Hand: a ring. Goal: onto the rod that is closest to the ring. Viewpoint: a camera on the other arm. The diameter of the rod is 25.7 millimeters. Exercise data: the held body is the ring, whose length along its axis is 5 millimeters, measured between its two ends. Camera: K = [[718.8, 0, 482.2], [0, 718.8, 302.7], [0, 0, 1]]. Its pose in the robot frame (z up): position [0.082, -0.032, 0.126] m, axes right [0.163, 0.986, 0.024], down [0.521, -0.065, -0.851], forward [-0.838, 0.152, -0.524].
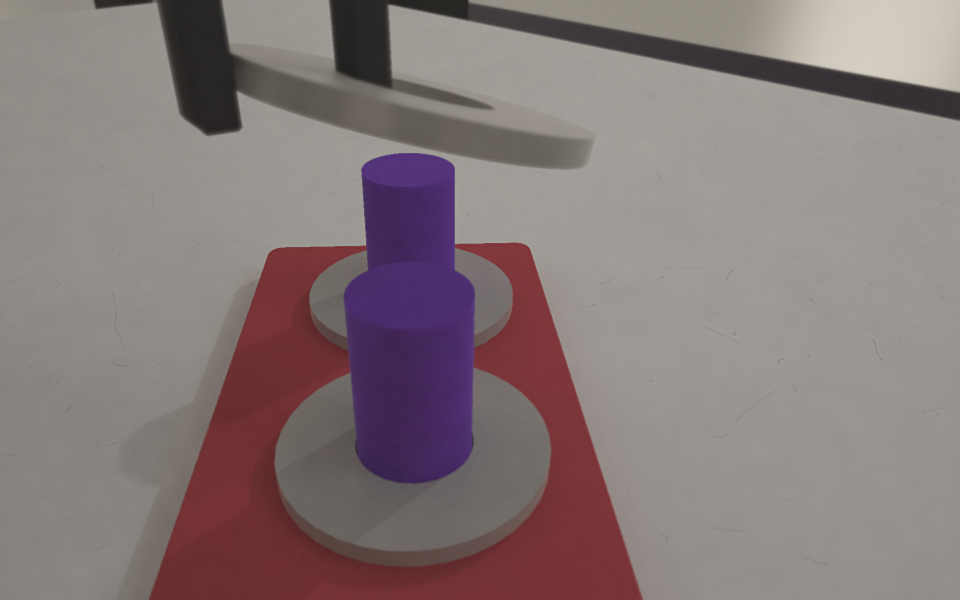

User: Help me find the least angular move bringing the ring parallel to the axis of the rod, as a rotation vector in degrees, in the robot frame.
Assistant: [14, 9, 0]

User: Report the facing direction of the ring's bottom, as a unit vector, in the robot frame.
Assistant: [0.16, -0.24, -0.96]

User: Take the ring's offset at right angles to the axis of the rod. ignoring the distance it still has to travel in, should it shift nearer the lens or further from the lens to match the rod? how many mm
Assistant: further from the lens, 2.7 mm

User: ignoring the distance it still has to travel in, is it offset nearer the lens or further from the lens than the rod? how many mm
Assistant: nearer the lens, 2.7 mm

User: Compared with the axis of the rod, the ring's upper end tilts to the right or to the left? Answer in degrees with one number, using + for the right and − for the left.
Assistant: 13

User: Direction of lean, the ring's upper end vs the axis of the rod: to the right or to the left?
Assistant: right

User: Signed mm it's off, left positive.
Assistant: -1.3 mm

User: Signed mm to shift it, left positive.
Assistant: 1.3 mm

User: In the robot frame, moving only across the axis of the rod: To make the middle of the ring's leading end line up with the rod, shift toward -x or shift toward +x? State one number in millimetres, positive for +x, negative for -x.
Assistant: -2.7

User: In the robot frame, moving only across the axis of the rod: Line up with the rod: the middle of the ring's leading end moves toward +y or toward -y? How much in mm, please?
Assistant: -y, 1.1 mm

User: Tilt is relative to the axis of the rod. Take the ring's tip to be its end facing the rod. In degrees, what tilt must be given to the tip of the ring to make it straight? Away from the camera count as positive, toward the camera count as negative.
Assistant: +10°

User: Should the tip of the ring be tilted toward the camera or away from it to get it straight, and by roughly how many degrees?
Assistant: Away from the camera, 10°
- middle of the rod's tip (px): [409, 292]
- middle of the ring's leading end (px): [411, 117]
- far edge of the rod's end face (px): [409, 261]
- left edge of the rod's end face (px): [343, 294]
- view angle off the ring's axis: 84°
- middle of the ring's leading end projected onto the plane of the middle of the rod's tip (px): [416, 299]
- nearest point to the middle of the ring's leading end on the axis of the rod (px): [403, 112]
